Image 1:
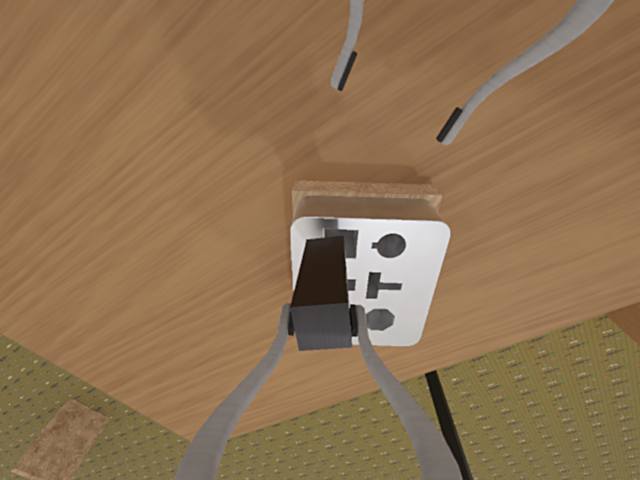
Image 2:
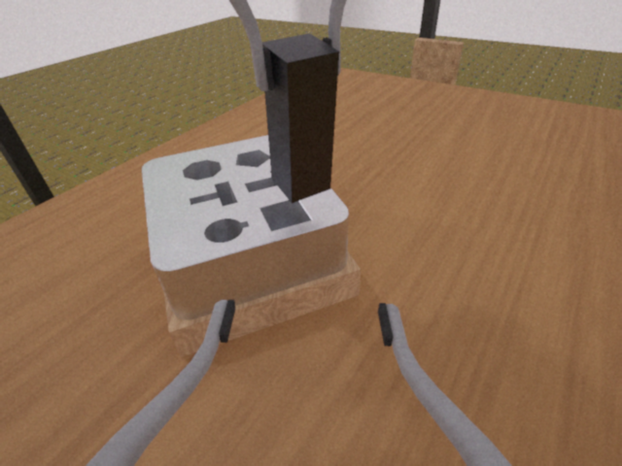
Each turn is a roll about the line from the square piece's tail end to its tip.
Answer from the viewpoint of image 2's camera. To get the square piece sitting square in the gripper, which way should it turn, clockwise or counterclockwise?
Clockwise
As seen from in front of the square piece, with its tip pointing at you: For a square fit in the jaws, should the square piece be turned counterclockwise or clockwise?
Counterclockwise
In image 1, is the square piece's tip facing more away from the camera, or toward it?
Away
